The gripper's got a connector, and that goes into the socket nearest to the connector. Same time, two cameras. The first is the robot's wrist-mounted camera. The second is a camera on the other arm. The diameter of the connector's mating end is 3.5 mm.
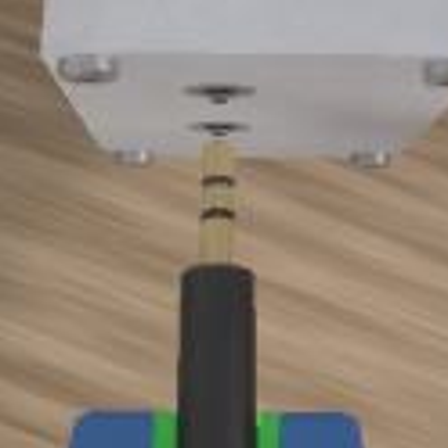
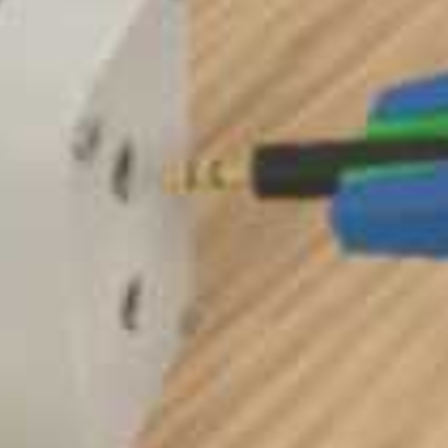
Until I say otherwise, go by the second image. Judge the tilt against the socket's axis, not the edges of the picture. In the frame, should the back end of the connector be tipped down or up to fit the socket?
down
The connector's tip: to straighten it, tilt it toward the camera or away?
Toward, by 11°.
